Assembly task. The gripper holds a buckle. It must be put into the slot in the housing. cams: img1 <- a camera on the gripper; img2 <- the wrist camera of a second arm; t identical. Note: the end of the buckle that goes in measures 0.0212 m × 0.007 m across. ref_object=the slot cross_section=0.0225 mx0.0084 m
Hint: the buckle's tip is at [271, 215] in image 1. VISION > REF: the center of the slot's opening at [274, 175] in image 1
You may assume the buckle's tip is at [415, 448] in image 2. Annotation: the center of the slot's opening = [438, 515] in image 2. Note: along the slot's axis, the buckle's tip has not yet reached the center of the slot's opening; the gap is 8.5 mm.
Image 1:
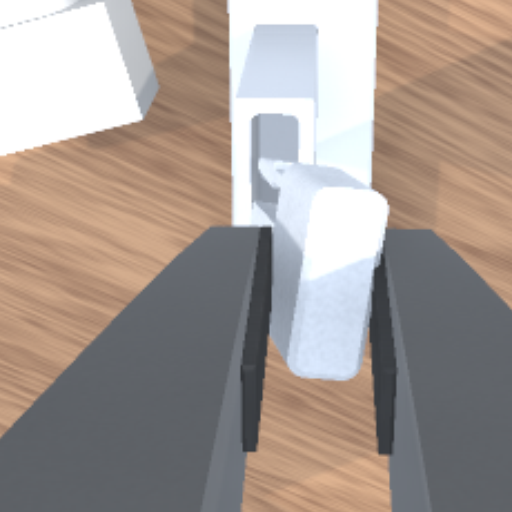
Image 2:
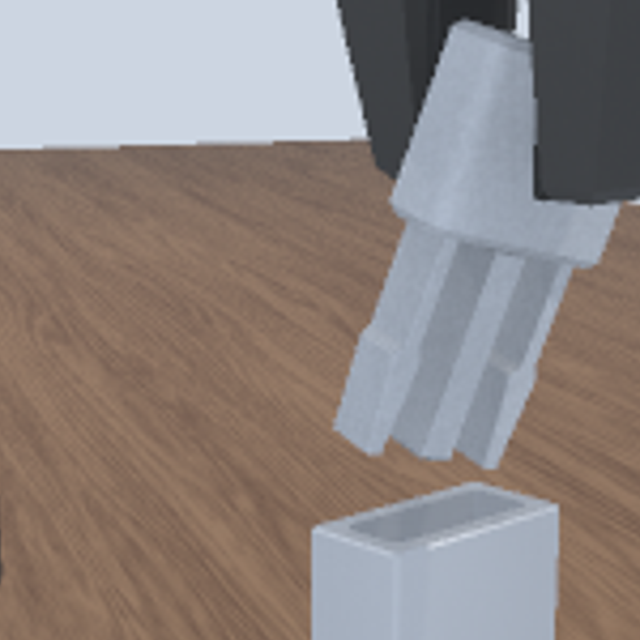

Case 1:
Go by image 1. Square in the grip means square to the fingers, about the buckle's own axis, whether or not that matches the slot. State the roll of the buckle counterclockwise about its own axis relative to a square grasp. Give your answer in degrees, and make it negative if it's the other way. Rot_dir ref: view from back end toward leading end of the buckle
-8.5
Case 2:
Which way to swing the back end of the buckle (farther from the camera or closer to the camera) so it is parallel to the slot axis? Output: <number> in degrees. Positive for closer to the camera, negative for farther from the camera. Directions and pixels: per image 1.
-13.9
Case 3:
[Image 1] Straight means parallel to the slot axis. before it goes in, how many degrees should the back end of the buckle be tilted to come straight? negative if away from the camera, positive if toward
-13.9°
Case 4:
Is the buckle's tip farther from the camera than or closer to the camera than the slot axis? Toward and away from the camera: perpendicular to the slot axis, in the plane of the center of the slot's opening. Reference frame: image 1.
Farther
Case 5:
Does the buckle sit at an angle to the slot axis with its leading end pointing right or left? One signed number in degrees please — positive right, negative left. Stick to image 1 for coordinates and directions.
-12.1
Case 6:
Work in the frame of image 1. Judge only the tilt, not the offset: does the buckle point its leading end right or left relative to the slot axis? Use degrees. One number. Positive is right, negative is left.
-12.1
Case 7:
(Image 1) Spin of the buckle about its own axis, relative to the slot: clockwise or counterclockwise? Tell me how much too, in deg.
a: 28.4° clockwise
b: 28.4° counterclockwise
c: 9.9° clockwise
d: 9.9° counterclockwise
c
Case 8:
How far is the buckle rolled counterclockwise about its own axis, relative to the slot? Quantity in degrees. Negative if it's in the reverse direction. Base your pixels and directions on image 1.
-9.9
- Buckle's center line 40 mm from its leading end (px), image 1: [328, 275]
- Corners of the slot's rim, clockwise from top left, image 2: [342, 526], [476, 488], [530, 504], [396, 544]
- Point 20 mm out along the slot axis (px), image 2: [442, 343]
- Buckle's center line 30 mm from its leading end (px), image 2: [509, 195]
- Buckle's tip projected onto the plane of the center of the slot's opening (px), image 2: [413, 521]
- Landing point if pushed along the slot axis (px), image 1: [273, 195]
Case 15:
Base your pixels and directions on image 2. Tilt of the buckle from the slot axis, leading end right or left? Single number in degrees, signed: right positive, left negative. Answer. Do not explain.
-18.4
